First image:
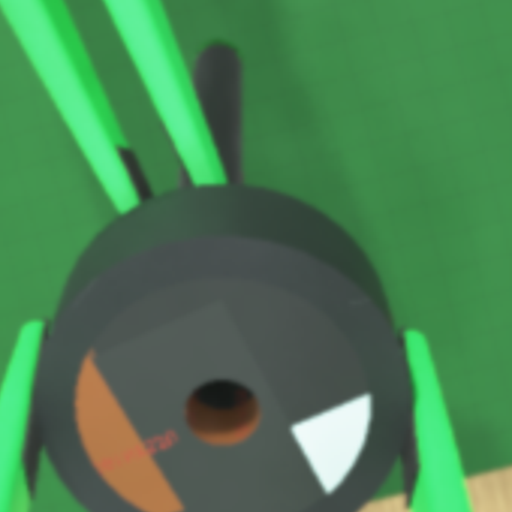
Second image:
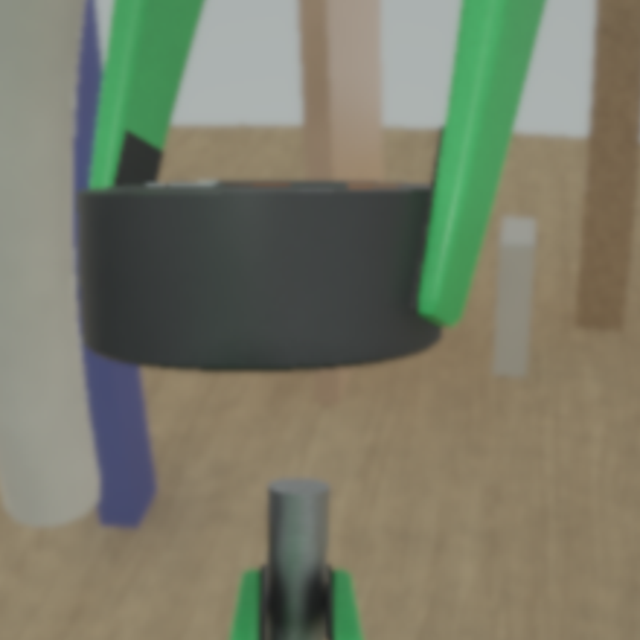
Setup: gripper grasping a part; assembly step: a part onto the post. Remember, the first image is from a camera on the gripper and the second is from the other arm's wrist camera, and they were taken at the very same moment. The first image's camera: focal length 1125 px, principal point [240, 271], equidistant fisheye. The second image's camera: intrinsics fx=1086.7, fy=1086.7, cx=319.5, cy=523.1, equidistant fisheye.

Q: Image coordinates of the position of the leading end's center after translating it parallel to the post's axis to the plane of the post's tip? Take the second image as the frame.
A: [259, 490]

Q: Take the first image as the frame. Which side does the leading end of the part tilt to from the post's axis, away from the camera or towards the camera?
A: away

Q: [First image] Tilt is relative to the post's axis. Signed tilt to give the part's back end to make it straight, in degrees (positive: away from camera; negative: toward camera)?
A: +3°

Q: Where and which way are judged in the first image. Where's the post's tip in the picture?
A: [203, 301]

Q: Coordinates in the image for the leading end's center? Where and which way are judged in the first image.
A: [223, 340]

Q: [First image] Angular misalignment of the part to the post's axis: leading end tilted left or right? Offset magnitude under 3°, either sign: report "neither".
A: neither

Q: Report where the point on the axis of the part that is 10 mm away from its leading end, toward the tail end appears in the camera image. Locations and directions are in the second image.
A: [261, 261]

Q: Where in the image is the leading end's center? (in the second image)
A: [262, 337]

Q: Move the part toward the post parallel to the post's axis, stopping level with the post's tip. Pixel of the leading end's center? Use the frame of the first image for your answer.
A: [225, 274]

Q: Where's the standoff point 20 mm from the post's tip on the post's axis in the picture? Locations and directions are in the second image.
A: [302, 341]

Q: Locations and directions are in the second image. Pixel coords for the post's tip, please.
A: [298, 485]

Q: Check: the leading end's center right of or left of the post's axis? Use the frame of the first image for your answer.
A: right

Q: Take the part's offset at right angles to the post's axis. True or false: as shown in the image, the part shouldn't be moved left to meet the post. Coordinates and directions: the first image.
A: False

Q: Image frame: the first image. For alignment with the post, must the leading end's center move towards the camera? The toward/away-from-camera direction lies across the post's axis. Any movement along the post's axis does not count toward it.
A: no

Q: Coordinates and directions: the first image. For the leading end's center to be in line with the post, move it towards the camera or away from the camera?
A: away

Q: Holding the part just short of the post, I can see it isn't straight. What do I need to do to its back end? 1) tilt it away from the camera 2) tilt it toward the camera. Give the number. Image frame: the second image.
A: 1

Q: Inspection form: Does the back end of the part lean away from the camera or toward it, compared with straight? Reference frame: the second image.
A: The back end leans 3° toward the camera.
